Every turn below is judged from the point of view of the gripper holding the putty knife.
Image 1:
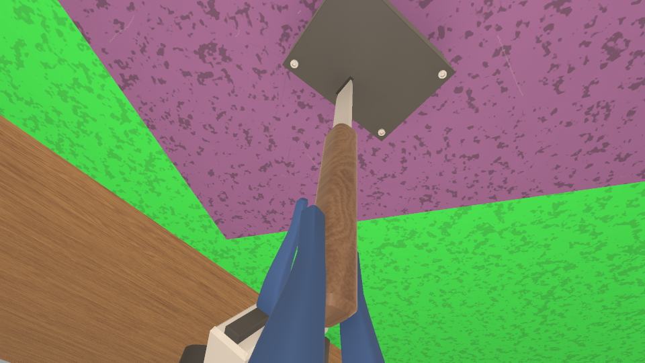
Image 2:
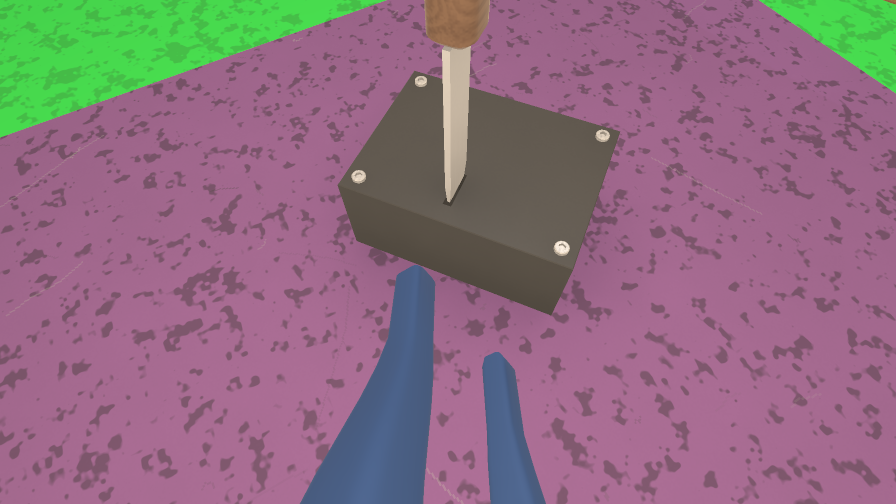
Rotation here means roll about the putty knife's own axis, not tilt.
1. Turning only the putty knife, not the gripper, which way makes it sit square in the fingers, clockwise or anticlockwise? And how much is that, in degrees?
18° clockwise
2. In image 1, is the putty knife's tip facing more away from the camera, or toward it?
Away
